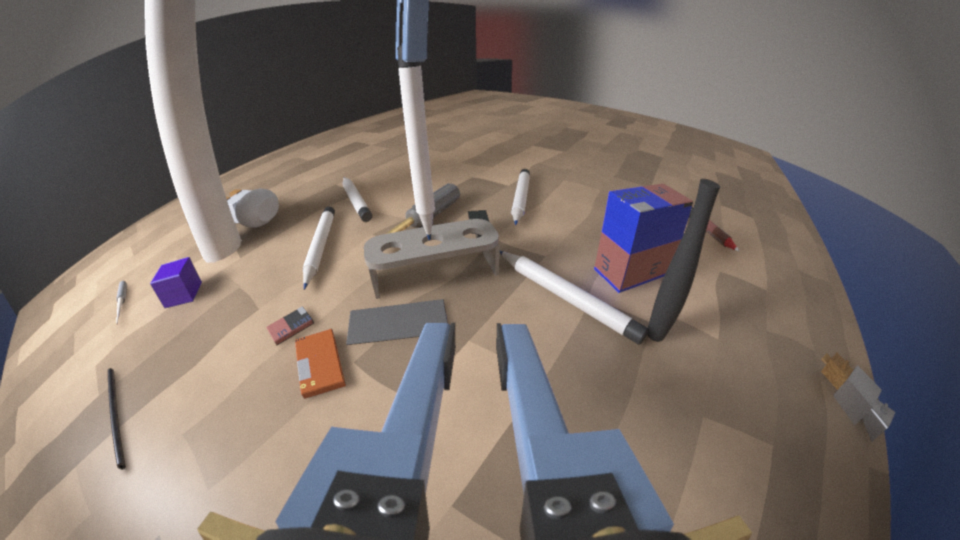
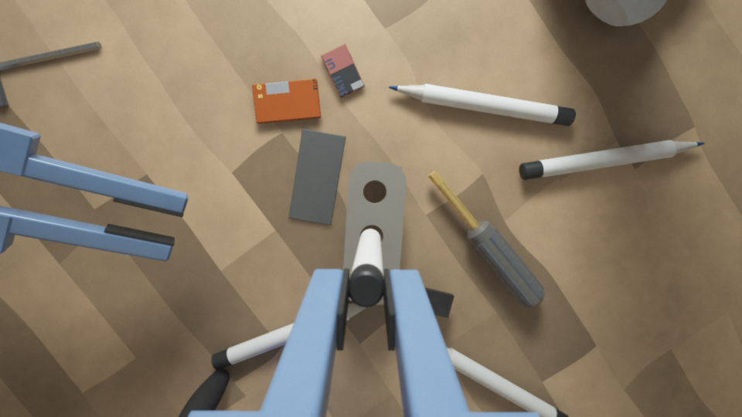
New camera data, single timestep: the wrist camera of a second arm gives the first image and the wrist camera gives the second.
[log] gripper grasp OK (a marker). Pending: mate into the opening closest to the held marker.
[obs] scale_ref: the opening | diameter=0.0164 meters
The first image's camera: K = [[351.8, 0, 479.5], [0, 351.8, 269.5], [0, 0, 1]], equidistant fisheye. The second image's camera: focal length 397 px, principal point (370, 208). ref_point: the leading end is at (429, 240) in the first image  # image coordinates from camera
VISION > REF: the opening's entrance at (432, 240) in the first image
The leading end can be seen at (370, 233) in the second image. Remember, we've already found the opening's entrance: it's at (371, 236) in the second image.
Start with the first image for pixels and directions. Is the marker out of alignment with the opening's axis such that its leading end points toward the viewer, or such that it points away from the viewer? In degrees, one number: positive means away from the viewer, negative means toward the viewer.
1
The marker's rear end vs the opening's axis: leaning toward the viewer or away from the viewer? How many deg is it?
1 deg toward
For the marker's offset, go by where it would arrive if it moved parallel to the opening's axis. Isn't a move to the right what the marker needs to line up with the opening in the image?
Yes
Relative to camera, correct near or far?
Far
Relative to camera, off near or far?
Near
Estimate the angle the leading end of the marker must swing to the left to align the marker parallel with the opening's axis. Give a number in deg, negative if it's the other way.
1
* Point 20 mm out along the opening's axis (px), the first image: (430, 216)
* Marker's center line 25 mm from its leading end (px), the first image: (425, 210)
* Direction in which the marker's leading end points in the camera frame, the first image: [0.03, 0.78, 0.62]
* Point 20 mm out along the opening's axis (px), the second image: (372, 241)
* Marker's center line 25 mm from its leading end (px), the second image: (370, 238)
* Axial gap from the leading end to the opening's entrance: 1 mm
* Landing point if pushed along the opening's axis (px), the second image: (370, 233)
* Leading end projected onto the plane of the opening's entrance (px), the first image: (429, 241)
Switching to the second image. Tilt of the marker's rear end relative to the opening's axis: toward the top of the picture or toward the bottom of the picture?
Up
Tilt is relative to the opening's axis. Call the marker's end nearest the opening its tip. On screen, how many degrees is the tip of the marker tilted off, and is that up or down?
2°, down
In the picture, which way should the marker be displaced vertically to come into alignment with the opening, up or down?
Down
